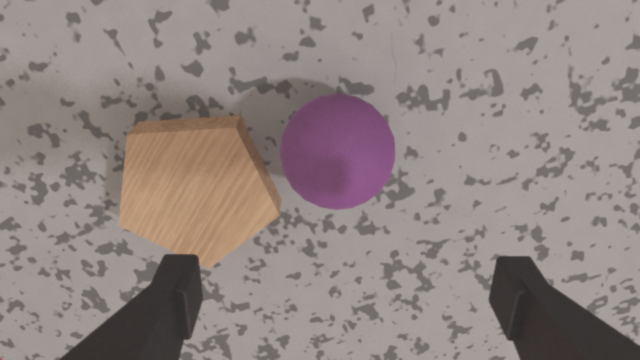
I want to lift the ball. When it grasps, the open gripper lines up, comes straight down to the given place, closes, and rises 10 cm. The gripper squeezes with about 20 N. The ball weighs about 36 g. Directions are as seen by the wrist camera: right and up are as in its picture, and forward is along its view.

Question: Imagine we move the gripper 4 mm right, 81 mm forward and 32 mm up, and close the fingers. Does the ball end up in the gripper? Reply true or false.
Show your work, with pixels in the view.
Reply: Open fingertips: [255, 167] and [438, 168]
Their height above the table: 21 mm
Way in: clear.
The fingers overlap it by 28 mm from their tips.
Width at the pads: 48 mm
Once gripped, the pads press on it about 10° from head-on.
Weight: about 36 g
Center of mass: [337, 152], 9 mm horizontally from the middle of where it's gripped
The pads can hold that.
Answer: true

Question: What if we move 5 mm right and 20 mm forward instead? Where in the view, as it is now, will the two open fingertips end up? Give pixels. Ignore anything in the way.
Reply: [232, 265] and [486, 266]

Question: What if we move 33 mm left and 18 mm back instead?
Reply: [47, 292] and [381, 293]

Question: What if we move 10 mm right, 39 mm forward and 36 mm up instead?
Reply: [255, 154] and [481, 156]

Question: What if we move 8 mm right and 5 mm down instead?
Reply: [229, 294] and [519, 295]
